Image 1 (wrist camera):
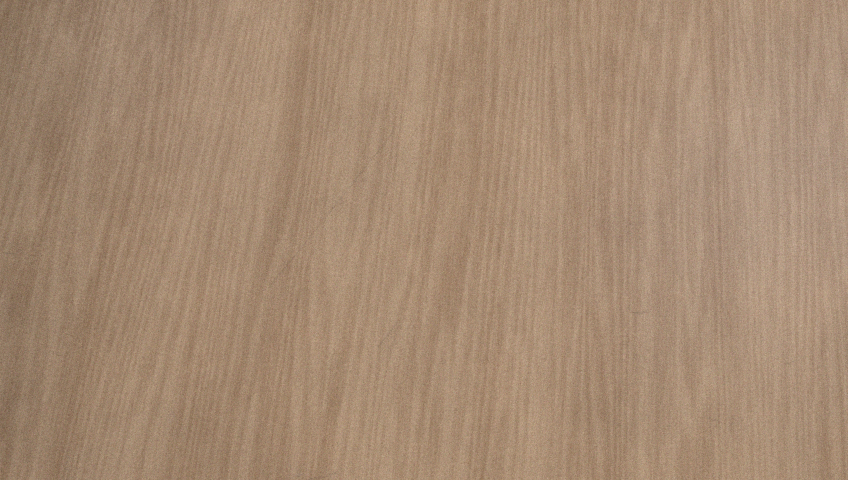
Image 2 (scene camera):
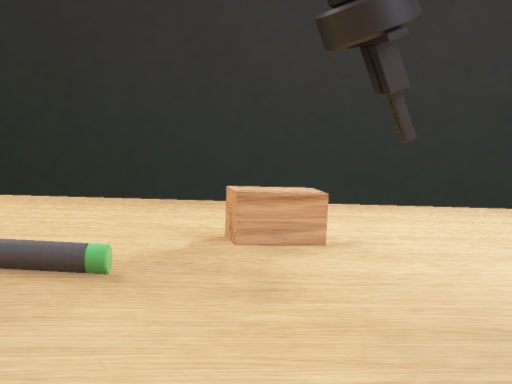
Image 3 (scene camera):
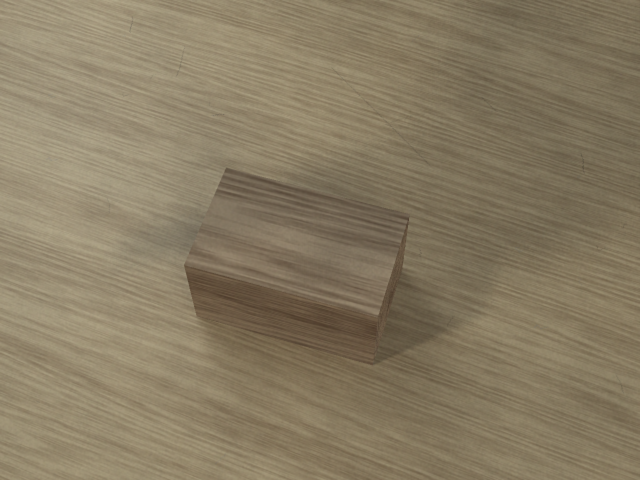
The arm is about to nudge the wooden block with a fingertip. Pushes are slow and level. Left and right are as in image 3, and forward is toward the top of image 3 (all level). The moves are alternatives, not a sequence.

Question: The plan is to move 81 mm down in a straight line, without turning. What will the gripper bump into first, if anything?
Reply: The table

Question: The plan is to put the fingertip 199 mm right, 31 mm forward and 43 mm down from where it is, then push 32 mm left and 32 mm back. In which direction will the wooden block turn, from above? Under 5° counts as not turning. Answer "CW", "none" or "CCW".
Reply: CW

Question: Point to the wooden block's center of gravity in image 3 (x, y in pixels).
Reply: [299, 266]

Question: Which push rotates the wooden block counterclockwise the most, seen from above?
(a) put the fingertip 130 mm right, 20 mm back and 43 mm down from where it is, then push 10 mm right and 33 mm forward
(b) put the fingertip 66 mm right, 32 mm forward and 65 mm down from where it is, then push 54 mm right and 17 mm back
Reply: (b)

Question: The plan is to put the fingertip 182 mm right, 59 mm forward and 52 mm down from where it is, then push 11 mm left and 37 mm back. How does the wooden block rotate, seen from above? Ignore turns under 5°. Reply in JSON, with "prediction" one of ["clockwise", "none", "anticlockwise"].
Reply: {"prediction": "clockwise"}

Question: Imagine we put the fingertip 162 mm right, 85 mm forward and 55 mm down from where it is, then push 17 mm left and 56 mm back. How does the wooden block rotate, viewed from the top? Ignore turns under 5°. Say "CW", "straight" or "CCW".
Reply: straight

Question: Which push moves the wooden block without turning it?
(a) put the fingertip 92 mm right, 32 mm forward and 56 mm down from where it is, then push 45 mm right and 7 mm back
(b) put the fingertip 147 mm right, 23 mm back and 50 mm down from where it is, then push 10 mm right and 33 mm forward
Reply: (a)

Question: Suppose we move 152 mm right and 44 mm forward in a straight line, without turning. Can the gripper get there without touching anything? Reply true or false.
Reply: true

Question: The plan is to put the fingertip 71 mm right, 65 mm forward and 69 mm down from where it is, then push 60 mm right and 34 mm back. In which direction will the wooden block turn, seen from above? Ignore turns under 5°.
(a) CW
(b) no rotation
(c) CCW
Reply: b

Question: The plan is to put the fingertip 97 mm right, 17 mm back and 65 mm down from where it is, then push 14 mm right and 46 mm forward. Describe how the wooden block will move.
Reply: It slides, and turns clockwise by about 25° (seen from above).

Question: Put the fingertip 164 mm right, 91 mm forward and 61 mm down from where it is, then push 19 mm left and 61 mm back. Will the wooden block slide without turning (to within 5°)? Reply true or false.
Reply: true

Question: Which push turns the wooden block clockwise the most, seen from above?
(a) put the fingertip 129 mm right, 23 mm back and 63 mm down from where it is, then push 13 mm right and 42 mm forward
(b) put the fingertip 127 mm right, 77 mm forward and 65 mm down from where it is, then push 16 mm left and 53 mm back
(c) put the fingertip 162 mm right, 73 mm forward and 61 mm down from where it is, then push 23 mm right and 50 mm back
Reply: (c)
